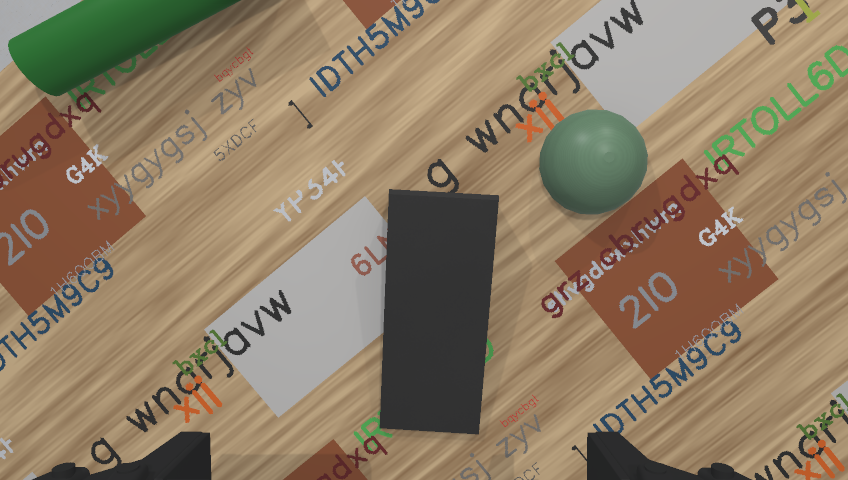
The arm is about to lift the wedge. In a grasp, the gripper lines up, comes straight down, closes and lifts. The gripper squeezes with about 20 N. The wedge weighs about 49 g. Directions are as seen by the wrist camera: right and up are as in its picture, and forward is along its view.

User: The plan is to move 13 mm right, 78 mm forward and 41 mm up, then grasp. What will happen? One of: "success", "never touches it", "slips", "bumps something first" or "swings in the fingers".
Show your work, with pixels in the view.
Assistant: Open fingertips: (316, 292) and (559, 290)
Their height above the table: 5 mm
Way in: clear.
The fingers overlap it by 10 mm from their tips.
Width at the pads: 45 mm
Once gripped, the pads press on it head-on.
Weight: about 49 g
Center of mass: (437, 285), 3 mm horizontally from the middle of where it's gripped
The pads can hold that.
Answer: success

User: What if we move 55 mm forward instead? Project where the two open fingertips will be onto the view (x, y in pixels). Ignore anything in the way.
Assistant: (269, 403) and (541, 403)

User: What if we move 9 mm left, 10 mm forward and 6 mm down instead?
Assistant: (194, 469) and (545, 469)

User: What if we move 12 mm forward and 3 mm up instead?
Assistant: (228, 437) and (573, 437)

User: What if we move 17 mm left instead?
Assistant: (151, 464) and (525, 465)

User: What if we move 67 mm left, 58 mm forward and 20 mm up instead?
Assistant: (104, 350) and (369, 349)
